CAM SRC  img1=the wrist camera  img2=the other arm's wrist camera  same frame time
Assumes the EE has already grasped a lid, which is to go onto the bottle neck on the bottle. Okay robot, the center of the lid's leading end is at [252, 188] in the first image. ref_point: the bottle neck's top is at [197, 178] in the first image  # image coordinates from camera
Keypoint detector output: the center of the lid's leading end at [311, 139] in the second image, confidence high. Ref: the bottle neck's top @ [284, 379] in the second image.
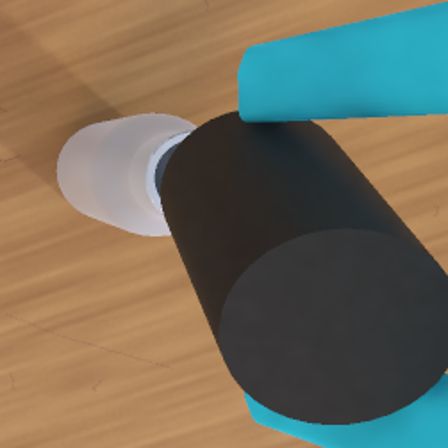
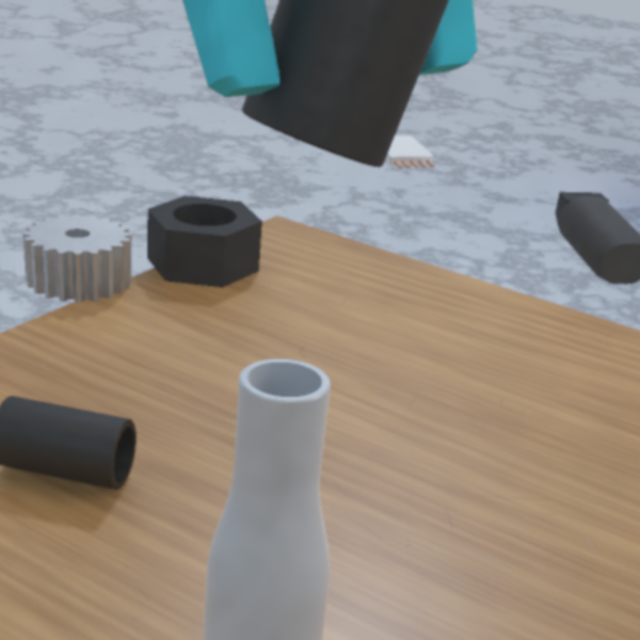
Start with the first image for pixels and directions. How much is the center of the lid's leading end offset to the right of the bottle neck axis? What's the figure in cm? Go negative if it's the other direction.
-0.04
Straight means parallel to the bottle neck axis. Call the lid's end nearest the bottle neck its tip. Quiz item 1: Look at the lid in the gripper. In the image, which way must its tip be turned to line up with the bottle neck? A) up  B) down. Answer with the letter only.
B
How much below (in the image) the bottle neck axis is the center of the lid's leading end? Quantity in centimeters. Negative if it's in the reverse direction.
0.05
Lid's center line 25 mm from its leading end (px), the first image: [324, 306]
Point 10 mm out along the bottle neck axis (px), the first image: [215, 179]
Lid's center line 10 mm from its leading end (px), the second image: [347, 45]
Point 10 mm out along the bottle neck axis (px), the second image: [291, 303]
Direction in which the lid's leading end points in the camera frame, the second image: [-0.34, 0.85, 0.39]
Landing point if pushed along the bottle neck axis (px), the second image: [290, 379]
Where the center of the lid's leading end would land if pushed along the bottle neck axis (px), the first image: [193, 182]
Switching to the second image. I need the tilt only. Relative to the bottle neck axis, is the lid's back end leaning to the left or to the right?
Right
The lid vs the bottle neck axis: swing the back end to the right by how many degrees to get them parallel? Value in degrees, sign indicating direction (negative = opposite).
-16
